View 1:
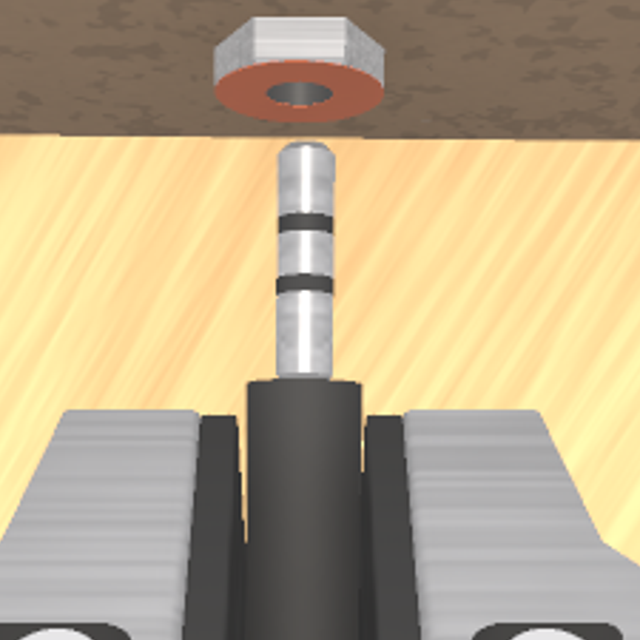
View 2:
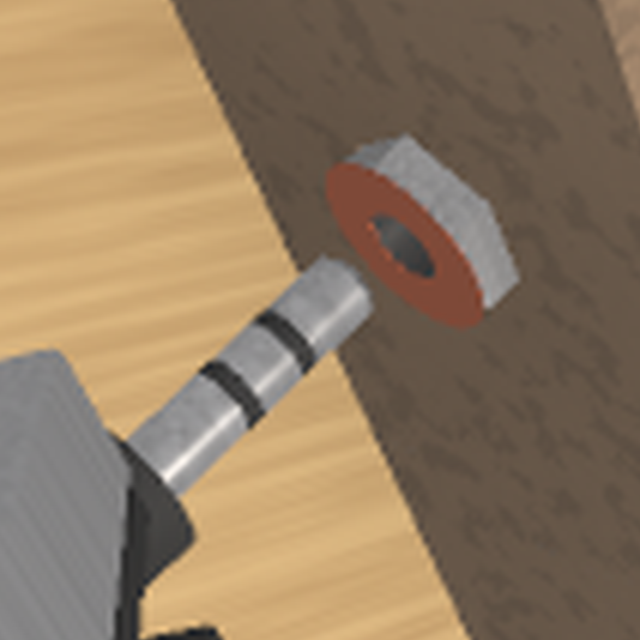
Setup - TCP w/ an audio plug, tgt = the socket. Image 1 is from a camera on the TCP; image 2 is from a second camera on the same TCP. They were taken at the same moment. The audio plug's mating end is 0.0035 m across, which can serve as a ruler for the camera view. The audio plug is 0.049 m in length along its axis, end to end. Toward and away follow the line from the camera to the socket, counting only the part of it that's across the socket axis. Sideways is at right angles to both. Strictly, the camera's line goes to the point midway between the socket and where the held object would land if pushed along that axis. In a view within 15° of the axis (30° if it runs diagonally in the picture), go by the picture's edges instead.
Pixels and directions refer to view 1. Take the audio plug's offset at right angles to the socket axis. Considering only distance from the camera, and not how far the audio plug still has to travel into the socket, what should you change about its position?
Move it closer to the camera
